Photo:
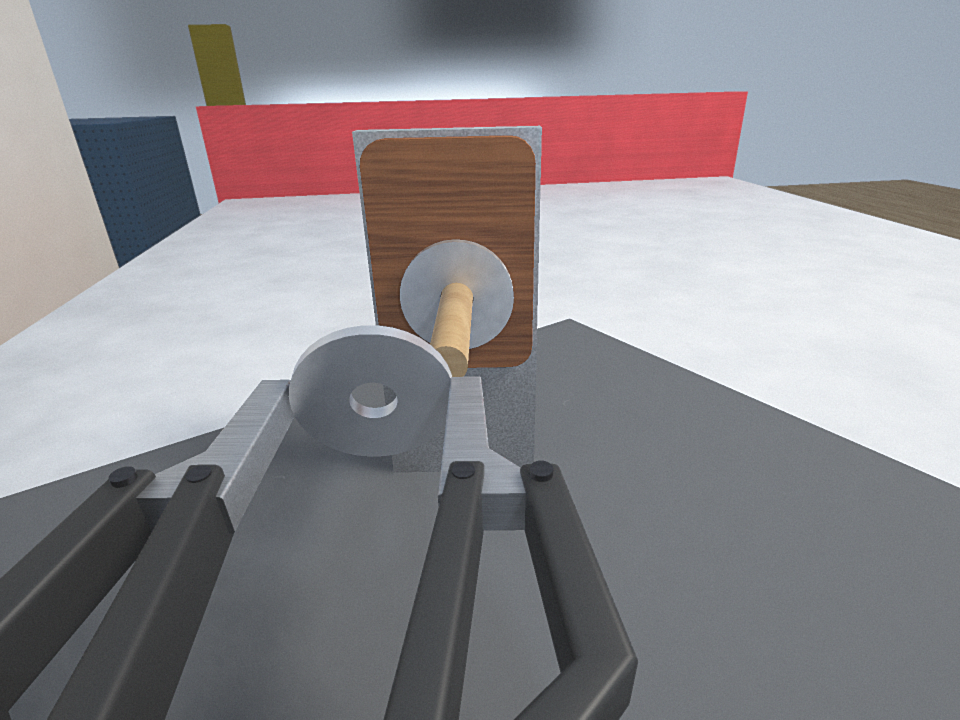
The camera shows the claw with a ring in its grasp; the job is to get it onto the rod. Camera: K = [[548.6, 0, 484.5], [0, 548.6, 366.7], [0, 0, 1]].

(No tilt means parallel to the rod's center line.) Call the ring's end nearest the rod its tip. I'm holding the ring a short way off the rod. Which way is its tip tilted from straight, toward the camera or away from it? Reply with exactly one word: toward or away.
toward
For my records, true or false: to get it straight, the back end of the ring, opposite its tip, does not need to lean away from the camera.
True
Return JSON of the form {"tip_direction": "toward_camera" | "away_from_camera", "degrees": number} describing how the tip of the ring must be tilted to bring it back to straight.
{"tip_direction": "away_from_camera", "degrees": 9}
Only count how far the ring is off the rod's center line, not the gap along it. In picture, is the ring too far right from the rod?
No
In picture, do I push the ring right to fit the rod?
Yes
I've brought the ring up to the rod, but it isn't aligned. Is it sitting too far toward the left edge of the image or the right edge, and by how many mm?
The left edge, 17 mm
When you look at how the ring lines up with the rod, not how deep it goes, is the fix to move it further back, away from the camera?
No
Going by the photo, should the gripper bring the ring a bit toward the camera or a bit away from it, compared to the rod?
A bit toward the camera, 7 mm.
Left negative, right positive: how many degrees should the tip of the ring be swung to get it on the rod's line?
10°
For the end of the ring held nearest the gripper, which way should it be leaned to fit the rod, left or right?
left
